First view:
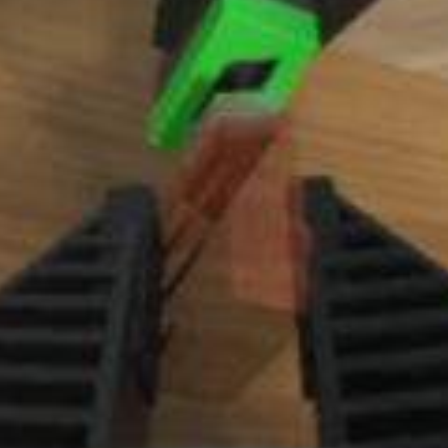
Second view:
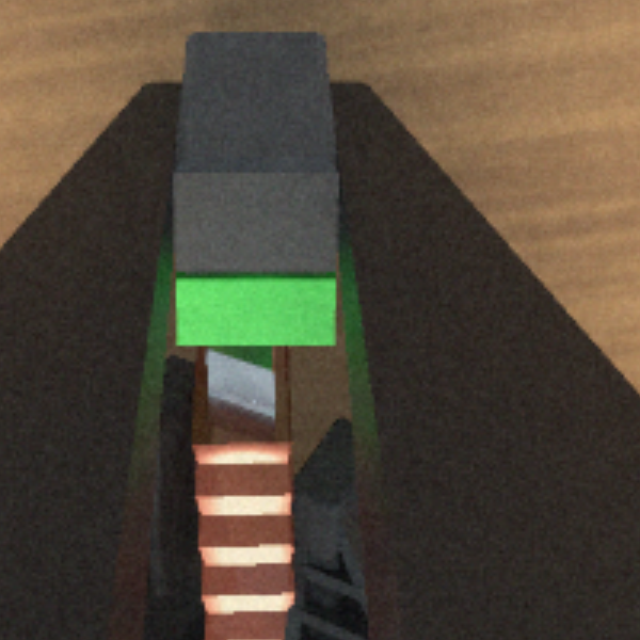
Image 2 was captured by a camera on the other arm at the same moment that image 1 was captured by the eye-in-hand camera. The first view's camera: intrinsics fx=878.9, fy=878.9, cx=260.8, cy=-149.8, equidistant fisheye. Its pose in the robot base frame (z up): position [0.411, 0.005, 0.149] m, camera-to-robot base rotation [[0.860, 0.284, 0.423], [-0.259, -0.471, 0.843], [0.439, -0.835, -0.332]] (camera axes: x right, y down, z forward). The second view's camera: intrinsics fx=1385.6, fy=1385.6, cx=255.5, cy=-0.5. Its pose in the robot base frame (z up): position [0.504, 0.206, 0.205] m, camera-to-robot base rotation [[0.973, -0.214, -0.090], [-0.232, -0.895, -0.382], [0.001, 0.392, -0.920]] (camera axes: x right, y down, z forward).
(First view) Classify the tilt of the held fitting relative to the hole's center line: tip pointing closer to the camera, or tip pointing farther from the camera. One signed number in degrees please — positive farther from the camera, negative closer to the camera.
-1
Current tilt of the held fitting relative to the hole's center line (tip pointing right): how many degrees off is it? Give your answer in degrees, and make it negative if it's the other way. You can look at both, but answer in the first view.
-1
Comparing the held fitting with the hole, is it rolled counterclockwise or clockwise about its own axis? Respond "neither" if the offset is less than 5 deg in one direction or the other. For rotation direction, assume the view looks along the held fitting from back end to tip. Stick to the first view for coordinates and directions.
neither
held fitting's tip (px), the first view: [219, 128]
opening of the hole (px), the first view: [230, 98]
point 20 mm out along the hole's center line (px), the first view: [232, 179]
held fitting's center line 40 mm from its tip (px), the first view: [229, 325]
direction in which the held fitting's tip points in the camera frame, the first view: [-0.07, -0.43, 0.90]
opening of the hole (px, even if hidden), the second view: [256, 261]
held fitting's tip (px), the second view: [240, 314]
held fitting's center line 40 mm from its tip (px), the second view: [250, 550]
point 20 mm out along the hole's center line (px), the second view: [256, 390]
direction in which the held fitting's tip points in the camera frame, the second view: [-0.03, -0.91, -0.42]
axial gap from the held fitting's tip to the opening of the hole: 8.3 mm
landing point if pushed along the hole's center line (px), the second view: [240, 259]
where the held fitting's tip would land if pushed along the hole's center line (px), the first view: [219, 96]
